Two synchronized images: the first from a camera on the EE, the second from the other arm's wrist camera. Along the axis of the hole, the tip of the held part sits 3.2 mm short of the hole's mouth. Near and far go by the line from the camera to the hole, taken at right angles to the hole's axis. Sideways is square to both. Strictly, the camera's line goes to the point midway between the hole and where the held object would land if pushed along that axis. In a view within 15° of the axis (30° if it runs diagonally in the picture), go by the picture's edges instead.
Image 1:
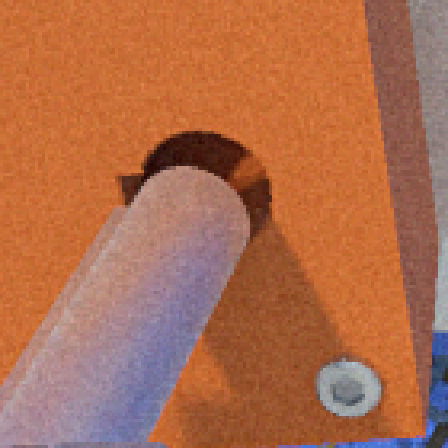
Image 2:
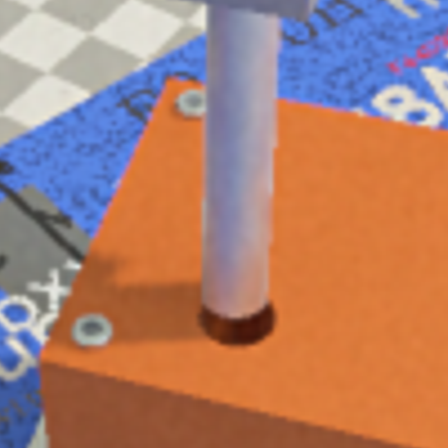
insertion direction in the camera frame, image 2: [0.05, 0.74, 0.67]
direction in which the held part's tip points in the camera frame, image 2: [0.02, 0.81, 0.58]
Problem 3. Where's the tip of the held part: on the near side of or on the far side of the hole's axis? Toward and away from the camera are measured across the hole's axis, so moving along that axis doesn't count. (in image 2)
far side
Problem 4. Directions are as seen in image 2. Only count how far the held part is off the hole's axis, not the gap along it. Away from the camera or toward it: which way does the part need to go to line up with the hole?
toward
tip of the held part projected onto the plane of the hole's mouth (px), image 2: (234, 311)
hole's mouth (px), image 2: (237, 316)
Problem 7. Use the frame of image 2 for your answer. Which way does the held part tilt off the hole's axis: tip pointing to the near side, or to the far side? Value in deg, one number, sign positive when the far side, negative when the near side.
-6
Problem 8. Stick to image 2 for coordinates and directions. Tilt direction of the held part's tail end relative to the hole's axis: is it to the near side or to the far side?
far side
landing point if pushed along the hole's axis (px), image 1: (197, 202)
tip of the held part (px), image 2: (234, 294)
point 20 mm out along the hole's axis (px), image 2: (236, 208)
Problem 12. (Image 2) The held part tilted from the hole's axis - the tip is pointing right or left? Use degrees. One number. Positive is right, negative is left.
-2
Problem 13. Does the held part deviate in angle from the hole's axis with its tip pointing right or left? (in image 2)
left
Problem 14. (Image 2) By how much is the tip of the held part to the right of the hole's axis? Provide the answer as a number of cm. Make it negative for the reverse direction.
-0.04
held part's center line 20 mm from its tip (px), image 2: (238, 171)
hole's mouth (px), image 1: (205, 193)
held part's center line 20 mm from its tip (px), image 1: (124, 342)
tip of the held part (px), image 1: (192, 219)
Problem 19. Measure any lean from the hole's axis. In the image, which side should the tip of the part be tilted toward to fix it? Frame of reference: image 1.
Left
